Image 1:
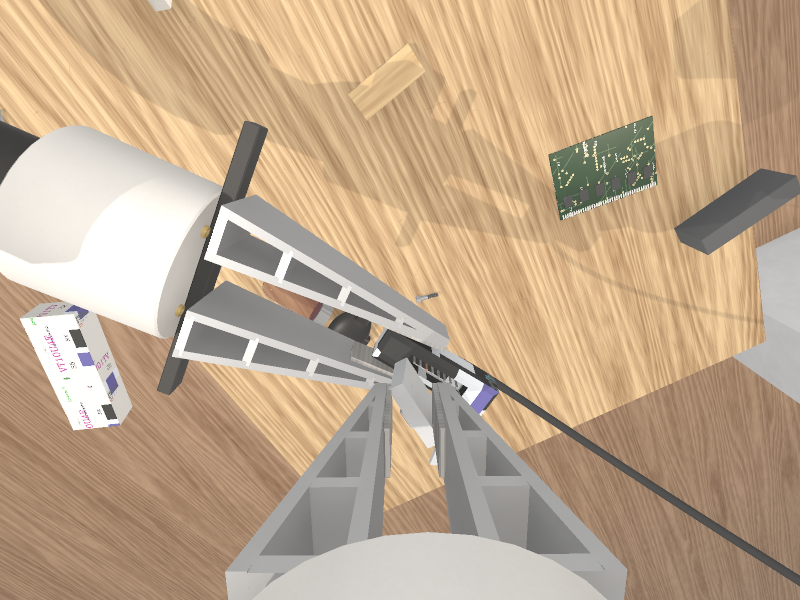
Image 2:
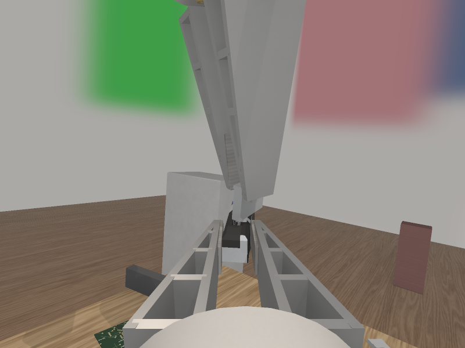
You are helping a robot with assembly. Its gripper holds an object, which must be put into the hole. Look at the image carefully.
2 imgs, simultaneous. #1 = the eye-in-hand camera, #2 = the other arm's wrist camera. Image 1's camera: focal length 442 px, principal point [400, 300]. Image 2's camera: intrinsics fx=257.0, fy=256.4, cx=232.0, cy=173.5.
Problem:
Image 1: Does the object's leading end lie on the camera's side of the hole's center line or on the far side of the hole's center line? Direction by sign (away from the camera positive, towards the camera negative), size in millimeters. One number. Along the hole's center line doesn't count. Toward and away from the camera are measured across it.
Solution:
2
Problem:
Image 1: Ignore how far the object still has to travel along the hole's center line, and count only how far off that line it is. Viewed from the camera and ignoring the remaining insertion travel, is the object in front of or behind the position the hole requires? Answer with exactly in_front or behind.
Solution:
behind
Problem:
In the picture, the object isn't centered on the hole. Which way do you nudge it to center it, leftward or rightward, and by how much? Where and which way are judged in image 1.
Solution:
Rightward, 7 mm
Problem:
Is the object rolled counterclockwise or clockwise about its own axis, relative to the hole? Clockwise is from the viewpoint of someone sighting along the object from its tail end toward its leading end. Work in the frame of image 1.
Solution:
clockwise
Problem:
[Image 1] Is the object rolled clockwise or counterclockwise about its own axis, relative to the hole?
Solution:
clockwise
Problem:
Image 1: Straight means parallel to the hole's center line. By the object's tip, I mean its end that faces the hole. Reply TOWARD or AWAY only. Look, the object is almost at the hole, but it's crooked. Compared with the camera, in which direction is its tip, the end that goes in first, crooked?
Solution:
TOWARD
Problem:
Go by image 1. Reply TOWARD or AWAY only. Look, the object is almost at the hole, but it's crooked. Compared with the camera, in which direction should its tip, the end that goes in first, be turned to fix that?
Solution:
AWAY
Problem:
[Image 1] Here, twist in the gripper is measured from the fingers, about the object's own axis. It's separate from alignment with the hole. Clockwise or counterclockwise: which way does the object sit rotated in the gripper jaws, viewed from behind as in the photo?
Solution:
Counterclockwise
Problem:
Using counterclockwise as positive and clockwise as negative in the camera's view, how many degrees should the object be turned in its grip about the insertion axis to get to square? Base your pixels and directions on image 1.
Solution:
-30°
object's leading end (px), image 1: [418, 385]
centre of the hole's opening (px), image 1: [435, 377]
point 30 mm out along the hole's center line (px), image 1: [438, 415]
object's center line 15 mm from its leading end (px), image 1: [416, 407]
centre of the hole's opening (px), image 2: [239, 214]
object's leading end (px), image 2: [247, 213]
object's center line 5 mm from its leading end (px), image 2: [248, 205]
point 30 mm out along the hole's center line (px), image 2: [239, 169]
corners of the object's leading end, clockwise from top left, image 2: [231, 219], [254, 205], [262, 207], [239, 222]
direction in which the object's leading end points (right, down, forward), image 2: [-0.07, 0.95, 0.30]
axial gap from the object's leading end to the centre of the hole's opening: 4 mm
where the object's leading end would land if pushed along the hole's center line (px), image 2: [247, 218]
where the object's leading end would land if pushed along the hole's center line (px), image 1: [418, 381]
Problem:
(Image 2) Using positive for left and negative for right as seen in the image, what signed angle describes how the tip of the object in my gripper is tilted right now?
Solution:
5°
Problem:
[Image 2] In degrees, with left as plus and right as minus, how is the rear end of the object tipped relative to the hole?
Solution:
-5°
